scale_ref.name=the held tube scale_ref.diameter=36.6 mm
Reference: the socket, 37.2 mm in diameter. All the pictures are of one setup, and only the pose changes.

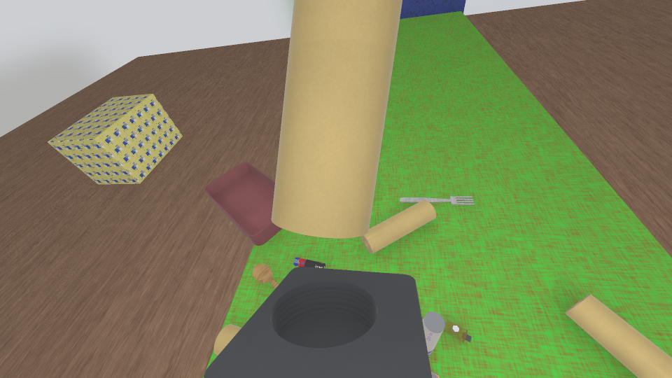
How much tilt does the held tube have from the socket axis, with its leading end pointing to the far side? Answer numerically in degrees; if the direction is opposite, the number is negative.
-2

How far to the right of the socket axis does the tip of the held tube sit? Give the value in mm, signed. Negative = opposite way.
0

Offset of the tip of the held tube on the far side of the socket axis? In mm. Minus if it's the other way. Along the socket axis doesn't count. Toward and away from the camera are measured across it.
11

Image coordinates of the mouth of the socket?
[324, 307]

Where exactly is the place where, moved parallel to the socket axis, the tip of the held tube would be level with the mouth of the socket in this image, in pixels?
[323, 290]

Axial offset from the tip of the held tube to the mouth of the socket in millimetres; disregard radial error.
28 mm

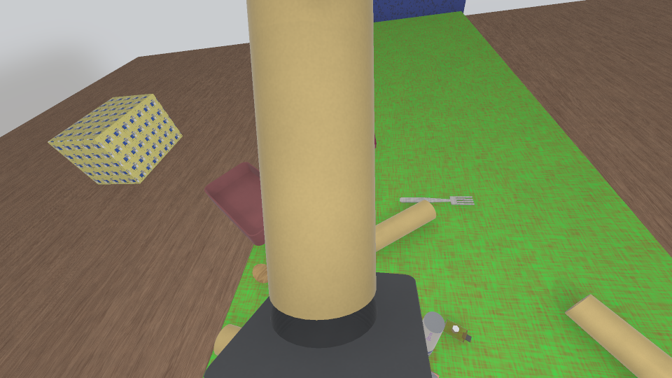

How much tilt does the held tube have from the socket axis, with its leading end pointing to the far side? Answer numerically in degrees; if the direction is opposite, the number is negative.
0

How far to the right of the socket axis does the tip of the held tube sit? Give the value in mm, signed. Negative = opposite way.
0

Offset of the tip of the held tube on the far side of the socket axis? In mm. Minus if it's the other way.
0

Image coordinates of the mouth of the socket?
[324, 307]

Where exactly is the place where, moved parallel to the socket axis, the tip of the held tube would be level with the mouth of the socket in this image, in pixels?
[324, 307]

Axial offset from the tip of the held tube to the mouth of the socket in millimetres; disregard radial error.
8 mm

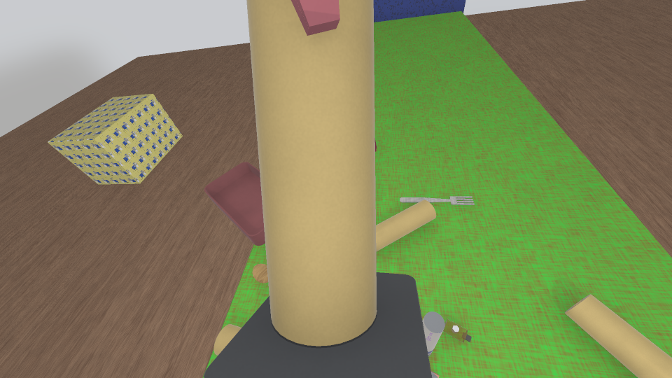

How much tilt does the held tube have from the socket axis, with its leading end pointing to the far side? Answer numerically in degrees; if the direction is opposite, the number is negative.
0

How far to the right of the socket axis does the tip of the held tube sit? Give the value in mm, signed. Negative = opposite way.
0

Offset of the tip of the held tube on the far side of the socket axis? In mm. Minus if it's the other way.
0

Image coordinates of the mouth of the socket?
[324, 307]

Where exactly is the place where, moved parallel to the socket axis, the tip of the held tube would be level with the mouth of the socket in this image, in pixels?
[324, 307]

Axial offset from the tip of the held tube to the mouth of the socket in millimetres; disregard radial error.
0 mm
